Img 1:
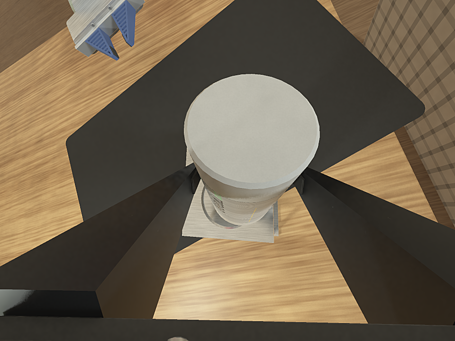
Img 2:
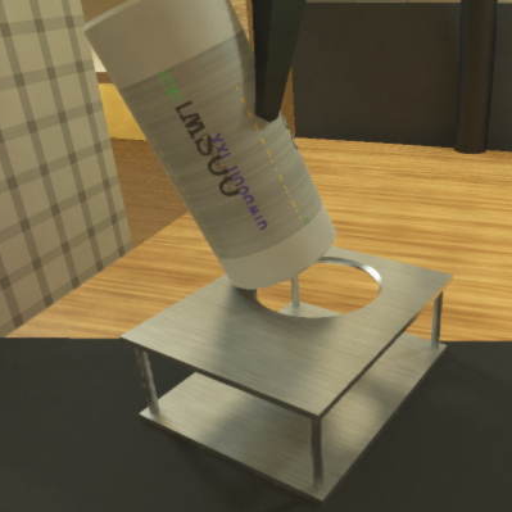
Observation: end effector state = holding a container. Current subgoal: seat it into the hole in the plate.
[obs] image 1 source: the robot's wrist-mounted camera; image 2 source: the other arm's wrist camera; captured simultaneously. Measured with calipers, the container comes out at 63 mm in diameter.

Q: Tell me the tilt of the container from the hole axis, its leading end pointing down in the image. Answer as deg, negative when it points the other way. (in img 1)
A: 14.0
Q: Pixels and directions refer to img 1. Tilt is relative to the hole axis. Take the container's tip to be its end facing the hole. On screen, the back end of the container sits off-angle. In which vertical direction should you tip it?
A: Down
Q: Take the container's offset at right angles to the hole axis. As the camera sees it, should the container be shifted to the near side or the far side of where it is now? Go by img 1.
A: the far side
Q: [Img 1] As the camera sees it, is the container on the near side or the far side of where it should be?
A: the near side
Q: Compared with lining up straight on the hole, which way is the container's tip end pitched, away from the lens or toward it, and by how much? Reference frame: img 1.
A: Away from the lens, 16.8°
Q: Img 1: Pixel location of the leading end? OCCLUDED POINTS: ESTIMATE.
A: (241, 195)
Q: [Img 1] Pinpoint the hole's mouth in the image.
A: (227, 198)
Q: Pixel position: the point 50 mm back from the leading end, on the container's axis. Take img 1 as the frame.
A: (243, 180)
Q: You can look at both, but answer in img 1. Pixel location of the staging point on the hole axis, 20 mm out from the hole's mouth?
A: (221, 197)
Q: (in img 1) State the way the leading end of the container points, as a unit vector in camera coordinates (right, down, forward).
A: [0.02, 0.39, 0.92]
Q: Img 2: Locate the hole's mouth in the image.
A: (317, 284)
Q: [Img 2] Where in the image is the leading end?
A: (283, 256)
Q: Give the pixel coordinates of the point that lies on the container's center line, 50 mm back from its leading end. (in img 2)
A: (240, 174)
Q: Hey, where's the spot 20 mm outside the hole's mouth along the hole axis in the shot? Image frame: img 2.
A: (316, 250)
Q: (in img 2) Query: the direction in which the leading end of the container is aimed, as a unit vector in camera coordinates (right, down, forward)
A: [0.38, 0.79, 0.49]
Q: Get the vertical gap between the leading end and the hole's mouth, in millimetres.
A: 12 mm
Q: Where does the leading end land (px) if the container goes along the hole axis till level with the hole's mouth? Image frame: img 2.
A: (285, 277)
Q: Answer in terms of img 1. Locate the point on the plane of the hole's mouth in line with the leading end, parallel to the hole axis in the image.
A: (244, 196)
